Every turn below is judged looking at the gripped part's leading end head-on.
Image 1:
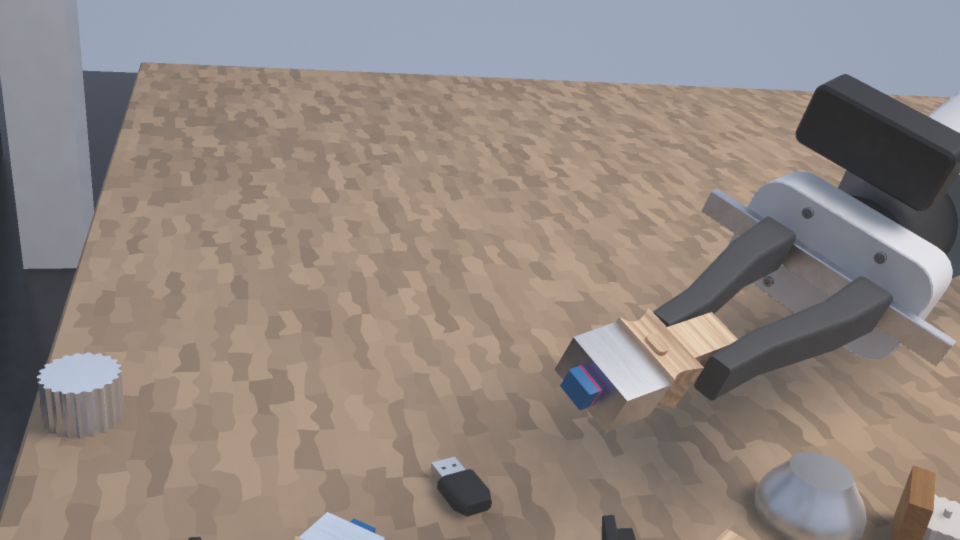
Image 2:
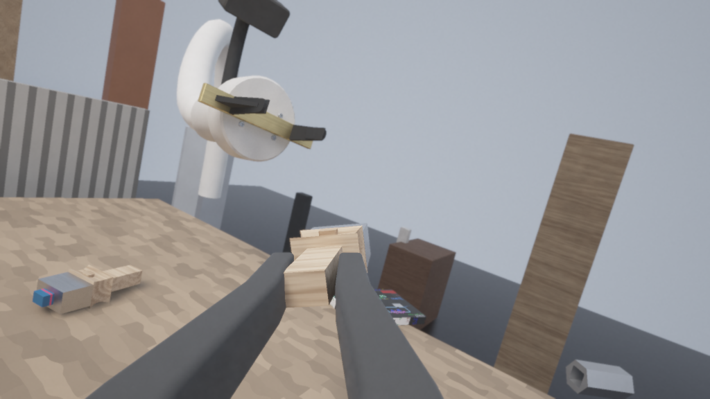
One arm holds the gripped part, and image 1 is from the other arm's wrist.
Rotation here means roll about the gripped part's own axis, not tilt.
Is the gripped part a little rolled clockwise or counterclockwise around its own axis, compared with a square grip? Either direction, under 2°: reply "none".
clockwise
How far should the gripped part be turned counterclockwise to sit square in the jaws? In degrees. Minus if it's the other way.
6
